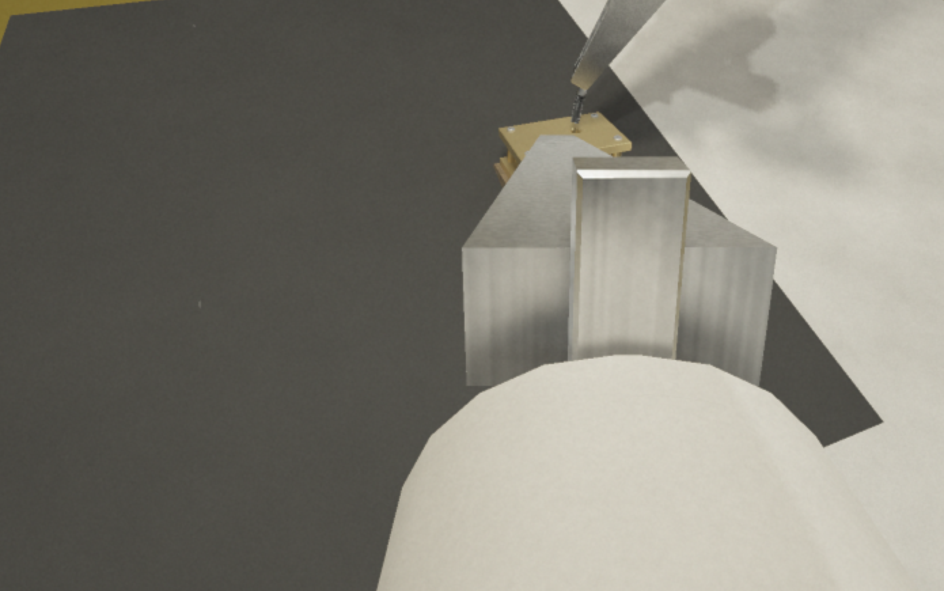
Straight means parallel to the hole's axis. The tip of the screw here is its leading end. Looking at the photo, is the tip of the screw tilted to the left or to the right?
To the left.
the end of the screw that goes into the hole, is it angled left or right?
left
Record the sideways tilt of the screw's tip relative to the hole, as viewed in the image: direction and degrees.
Left, 10°
